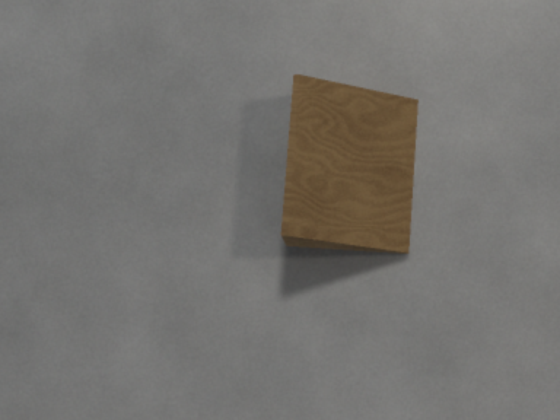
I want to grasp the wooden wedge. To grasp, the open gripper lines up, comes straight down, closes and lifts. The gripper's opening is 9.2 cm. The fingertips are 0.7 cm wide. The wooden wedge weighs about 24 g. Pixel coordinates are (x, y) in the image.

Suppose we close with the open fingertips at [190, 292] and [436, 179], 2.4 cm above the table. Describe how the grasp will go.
It slips out as the fingers close.
